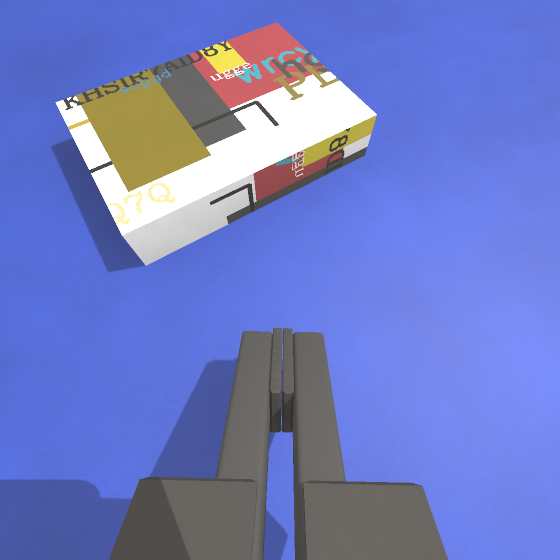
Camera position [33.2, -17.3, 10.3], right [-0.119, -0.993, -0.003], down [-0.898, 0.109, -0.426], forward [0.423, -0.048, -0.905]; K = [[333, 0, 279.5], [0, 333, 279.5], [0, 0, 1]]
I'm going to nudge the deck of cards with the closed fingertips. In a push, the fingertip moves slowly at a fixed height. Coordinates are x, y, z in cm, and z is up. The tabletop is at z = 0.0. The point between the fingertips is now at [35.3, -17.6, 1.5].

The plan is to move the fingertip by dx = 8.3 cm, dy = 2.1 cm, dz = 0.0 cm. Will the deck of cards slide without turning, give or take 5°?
No.

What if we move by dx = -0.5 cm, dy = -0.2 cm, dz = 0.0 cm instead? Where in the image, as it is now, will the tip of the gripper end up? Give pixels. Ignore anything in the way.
[290, 364]

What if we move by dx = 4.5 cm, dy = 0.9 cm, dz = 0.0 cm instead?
[237, 212]
